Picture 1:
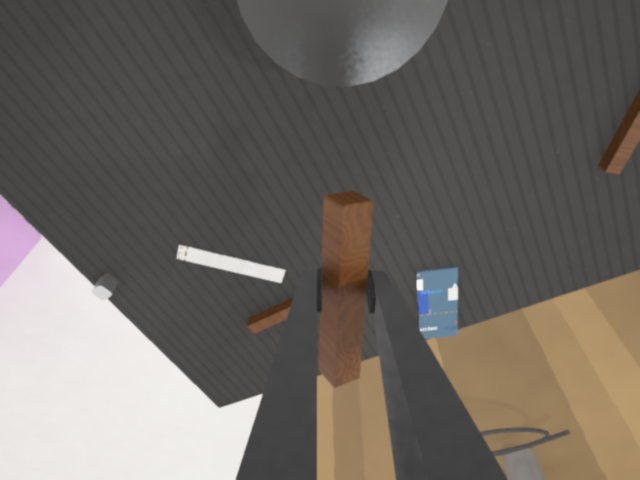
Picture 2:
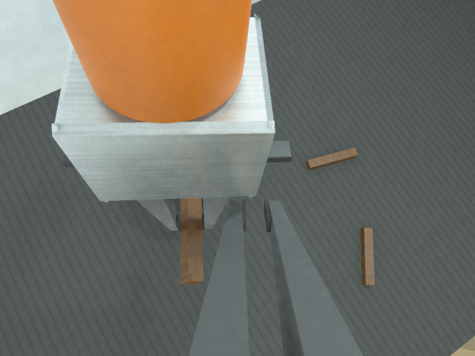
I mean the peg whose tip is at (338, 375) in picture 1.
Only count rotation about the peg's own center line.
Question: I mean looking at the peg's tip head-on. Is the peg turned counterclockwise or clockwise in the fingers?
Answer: Clockwise

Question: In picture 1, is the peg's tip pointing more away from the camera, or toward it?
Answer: Away

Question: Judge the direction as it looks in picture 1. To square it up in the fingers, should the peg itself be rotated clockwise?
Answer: Yes
